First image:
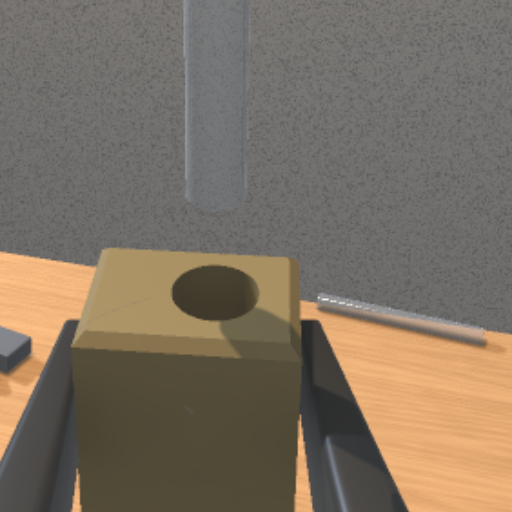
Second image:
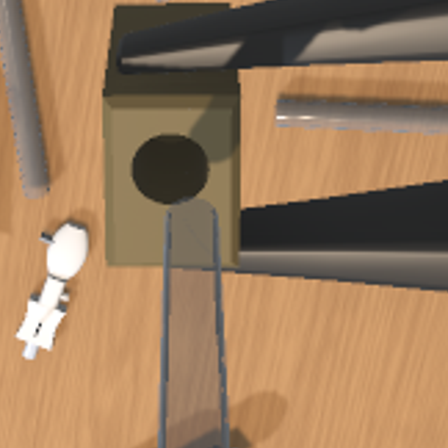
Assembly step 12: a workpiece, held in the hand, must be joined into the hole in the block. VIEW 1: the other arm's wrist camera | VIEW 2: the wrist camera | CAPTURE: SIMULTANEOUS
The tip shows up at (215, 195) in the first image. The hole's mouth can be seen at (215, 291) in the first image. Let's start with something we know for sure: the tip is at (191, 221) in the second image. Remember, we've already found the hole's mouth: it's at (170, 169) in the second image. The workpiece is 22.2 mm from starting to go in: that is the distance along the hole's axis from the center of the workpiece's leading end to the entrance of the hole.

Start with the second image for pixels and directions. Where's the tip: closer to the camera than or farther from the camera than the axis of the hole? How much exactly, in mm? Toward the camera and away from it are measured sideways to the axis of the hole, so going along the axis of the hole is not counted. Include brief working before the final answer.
The second image: tip at (191, 221), hole at (170, 169)
The first image: tip at (215, 195), hole at (215, 291)
Let g be the gap along the axis, d the offset away from the second image's camera, and s the offset to the right in the second image
s ≈ 4.0 mm
In the second image it looks 9.4 mm out along the axis: 0.43 g + 0.9 d - 0.02 s = 9.4
In the first image it looks 15.2 mm out along the axis: 0.79 g + 0.04 d - 0.61 s = 15.2
Solving: g = 22.3 mm, d = -0.1 mm
Final answer: 0.1 mm closer
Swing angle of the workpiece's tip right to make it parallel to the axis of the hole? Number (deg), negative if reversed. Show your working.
Tip at (191, 221)
50 mm back along its center line: (193, 382)
If it were straight, that would be at (194, 381)
The difference has a component of 1.6 px left
At about 6.76 px/mm, that's 1.6 / 6.76 = 0.2 mm
Its tail end leans asin(0.2 / 50) = 0° that way
Final answer: 0
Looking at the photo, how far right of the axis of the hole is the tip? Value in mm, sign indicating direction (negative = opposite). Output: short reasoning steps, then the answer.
Tip at (191, 221), hole at (170, 169)
Gap along the axis ≈ 22.2 mm
Pushed straight in, it lands at (190, 168)
Its miss has a component of 20.2 px right
Scale that way ≈ 5.05 px/mm
Offset = 20.2 / 5.05 = 4.0 mm
Final answer: 4.0
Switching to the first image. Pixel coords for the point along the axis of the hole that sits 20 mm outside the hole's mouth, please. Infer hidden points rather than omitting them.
(216, 193)
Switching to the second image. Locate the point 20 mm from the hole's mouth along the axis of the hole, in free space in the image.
(169, 217)
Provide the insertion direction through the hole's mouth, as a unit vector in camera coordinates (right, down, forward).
[-0.02, -0.31, 0.95]
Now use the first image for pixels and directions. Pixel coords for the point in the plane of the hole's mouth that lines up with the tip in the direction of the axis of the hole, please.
(215, 306)
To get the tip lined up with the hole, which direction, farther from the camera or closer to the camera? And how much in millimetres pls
4.0 mm farther
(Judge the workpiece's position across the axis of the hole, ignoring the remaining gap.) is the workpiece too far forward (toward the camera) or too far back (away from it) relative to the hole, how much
too far forward, 4.0 mm
